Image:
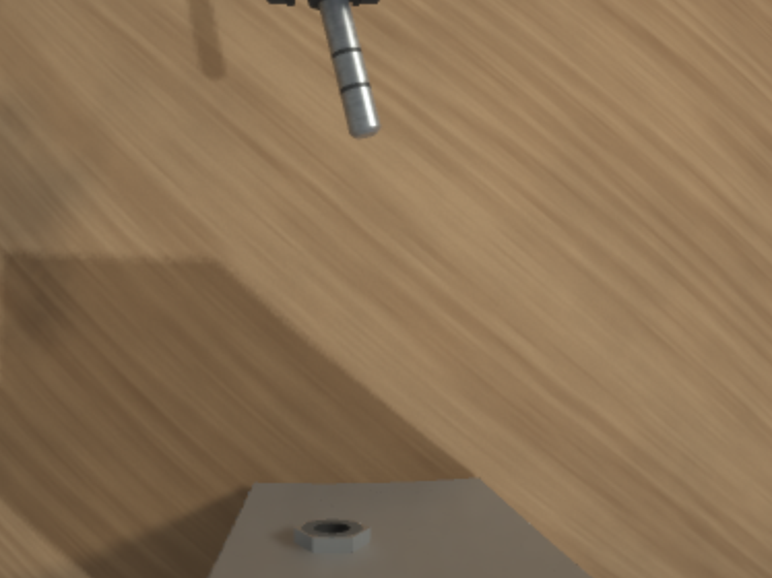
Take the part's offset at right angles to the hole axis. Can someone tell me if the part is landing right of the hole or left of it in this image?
It's landing right of it.
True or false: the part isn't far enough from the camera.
True
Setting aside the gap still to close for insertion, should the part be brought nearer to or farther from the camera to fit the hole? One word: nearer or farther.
farther
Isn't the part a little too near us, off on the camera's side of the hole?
Yes
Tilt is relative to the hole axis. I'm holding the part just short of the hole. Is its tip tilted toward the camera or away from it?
Away from the camera.
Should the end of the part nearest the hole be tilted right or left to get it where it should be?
left
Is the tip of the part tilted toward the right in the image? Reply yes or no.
yes
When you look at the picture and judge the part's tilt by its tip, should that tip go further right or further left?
The tip should go further left.
